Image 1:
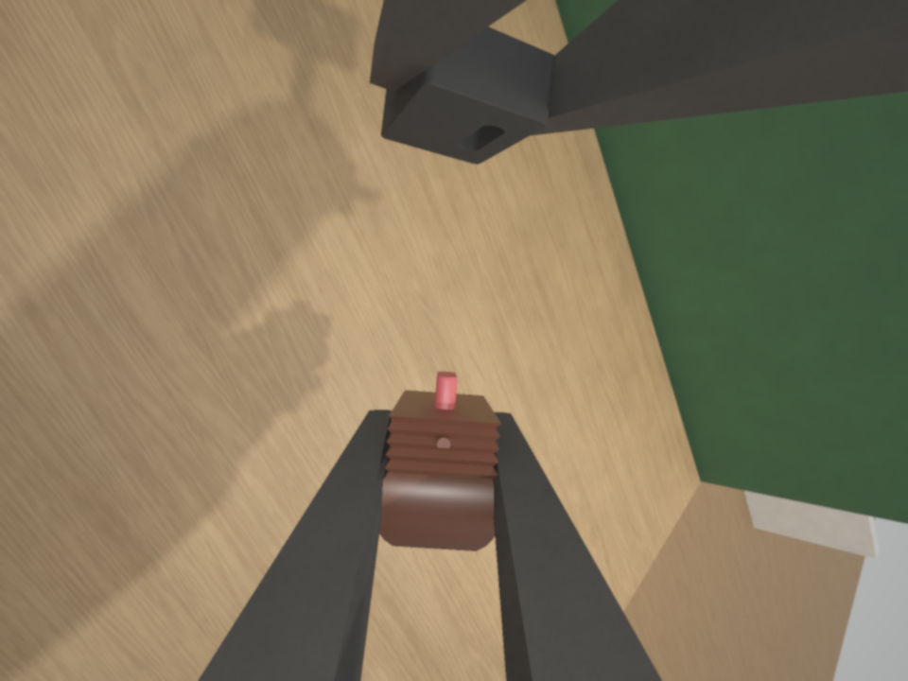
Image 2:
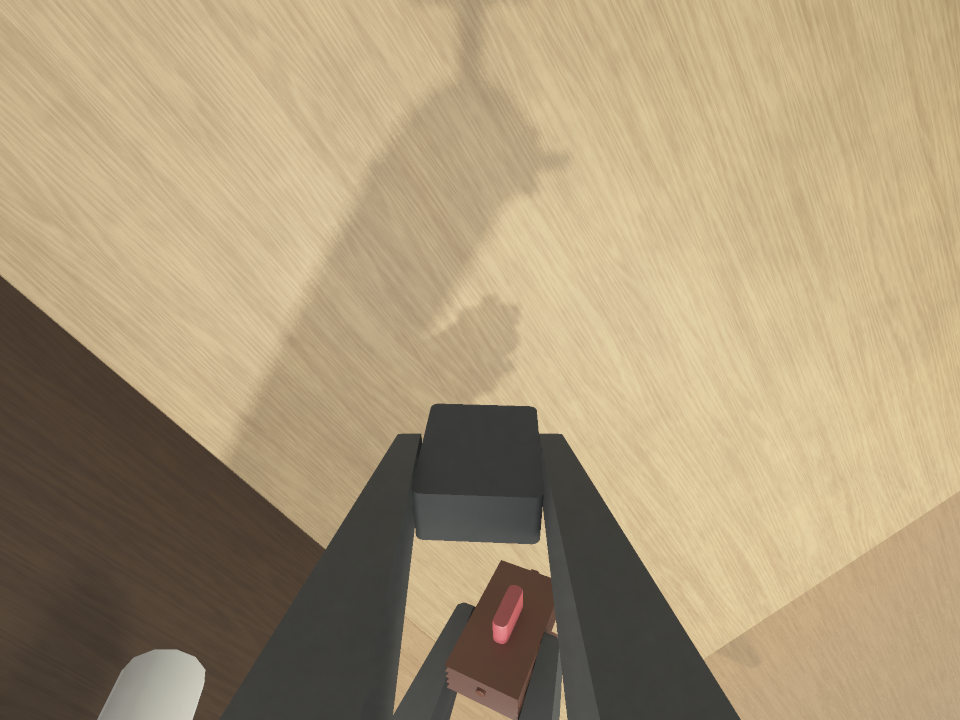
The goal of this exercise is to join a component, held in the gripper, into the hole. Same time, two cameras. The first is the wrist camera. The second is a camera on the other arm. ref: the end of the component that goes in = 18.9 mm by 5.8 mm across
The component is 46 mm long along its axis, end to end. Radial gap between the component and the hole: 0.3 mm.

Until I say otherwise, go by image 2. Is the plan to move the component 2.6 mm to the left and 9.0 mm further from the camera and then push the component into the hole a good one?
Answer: No. That move goes the wrong way. Tilt the component's rear end 2 degrees to the left and 2 degrees further from the camera, pivoting on its tip. Roll it 23 degrees clockwise, as seen from its rear end. Move the component 2.6 mm to the left and 9.0 mm nearer to the camera. Then slide it straight in.
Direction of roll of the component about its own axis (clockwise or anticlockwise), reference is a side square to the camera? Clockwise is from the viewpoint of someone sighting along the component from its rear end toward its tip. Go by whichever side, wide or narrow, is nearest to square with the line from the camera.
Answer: anticlockwise
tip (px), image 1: x=446, y=374
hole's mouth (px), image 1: x=479, y=139
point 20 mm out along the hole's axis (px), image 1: x=470, y=214
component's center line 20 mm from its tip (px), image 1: x=441, y=442
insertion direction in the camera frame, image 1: [0.12, -0.99, -0.04]
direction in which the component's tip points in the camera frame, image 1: [0.07, -1.00, -0.02]
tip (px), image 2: x=508, y=605
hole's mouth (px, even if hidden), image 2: x=504, y=489
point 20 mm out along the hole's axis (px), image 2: x=502, y=538
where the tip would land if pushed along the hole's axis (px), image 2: x=514, y=468
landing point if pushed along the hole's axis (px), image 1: x=474, y=151
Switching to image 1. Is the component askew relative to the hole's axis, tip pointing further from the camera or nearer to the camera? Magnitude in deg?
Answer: further, 1 degree
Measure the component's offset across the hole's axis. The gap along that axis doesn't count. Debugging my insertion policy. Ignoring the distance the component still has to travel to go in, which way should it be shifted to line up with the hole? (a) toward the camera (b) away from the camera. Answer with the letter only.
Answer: a
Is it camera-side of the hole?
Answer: No.
